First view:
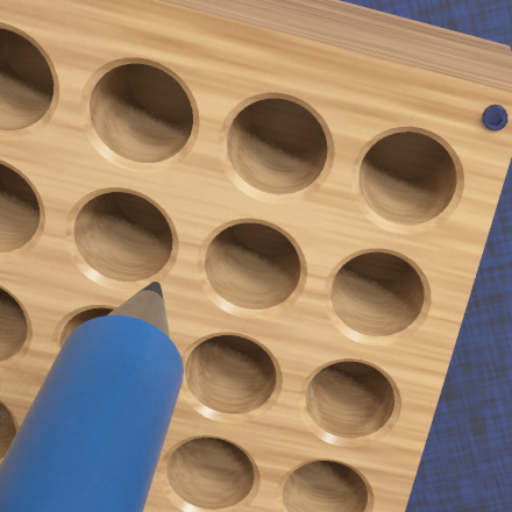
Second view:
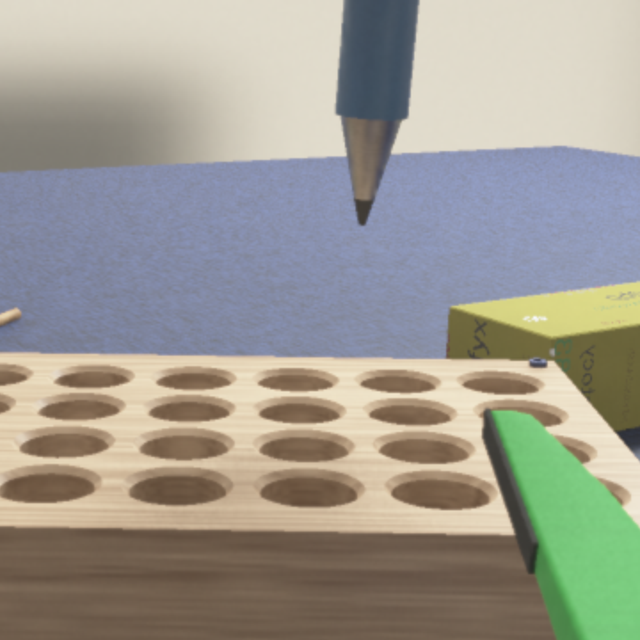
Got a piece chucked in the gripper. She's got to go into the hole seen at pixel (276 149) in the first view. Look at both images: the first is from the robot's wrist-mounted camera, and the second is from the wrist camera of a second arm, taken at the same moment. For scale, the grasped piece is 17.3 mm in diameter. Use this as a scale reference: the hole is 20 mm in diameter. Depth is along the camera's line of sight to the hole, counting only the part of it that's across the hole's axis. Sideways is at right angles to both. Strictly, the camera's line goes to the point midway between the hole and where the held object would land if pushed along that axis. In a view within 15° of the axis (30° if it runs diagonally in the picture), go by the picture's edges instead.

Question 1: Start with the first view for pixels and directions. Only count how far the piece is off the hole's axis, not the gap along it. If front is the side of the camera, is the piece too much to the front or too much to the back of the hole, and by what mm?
Too much to the back, 16.0 mm.
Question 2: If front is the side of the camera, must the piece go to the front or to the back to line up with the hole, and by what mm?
To the front, 16.0 mm.
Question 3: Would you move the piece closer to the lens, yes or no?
Yes
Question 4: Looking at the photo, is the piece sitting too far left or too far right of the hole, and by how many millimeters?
Too far left, 9.0 mm
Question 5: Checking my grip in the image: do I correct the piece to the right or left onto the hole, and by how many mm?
Right, 9.0 mm
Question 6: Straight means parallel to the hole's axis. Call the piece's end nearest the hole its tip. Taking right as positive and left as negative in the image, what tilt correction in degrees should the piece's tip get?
3°
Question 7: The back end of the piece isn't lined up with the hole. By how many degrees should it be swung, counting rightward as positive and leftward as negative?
-3°
